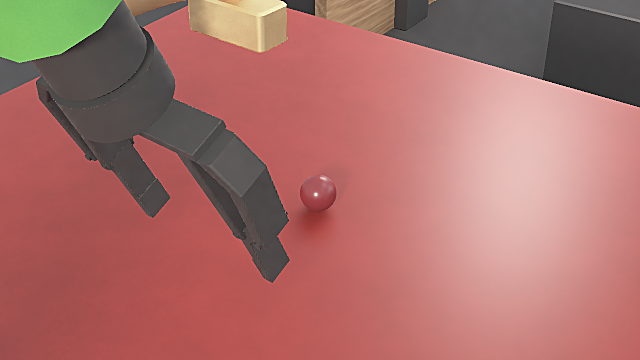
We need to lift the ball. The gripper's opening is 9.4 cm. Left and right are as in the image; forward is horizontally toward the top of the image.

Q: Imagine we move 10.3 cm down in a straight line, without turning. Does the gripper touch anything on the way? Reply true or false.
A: false
